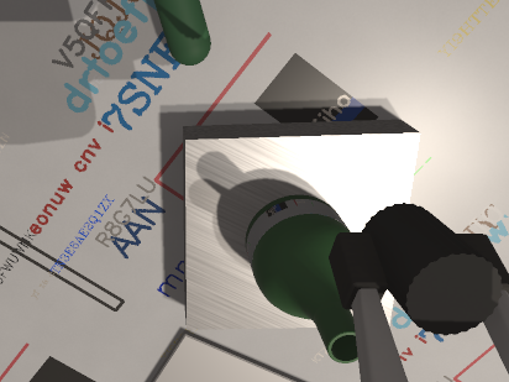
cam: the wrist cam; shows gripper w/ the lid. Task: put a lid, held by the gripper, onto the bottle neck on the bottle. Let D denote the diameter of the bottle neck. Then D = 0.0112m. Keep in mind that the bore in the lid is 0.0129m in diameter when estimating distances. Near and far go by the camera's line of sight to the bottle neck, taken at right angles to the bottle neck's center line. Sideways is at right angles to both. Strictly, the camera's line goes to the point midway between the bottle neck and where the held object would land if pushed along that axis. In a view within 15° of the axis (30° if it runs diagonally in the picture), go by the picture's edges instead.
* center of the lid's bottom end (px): (398, 238)
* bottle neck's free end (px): (347, 348)
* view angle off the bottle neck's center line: 43°
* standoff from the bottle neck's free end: 12.5 mm
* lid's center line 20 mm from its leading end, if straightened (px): (440, 287)
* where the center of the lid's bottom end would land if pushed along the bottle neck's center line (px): (378, 214)

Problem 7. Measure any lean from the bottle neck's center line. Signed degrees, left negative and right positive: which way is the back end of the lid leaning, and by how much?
+2°

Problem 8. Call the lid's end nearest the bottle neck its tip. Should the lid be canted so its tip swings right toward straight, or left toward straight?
Right

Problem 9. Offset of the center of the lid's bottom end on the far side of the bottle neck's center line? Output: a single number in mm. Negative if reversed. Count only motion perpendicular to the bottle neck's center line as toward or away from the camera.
-33.5

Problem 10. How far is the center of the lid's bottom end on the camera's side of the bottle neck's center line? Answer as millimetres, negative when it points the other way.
33.5

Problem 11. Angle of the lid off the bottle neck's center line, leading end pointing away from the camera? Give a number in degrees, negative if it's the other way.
2

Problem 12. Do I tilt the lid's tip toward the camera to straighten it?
Yes.
